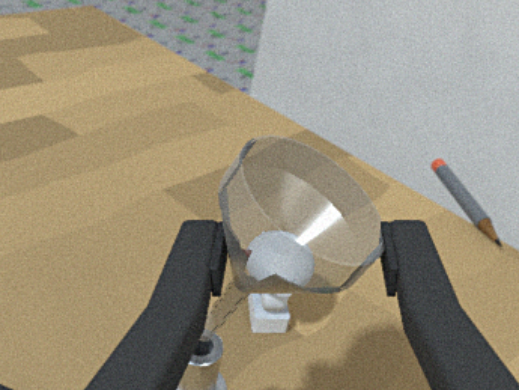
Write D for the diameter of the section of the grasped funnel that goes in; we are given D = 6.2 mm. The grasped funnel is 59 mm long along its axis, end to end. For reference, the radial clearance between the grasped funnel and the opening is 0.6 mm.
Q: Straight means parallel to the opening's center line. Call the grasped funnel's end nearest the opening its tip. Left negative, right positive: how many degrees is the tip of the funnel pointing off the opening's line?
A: -21°

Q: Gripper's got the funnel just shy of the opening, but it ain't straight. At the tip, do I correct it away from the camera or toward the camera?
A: Toward

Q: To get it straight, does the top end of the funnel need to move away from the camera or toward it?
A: Away

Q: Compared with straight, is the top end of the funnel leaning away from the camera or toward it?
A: Toward

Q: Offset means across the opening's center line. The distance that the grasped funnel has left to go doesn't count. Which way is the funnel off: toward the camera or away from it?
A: Toward the camera, 1.2 mm.

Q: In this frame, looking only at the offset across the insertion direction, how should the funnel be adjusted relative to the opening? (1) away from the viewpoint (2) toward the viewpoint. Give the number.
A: 1
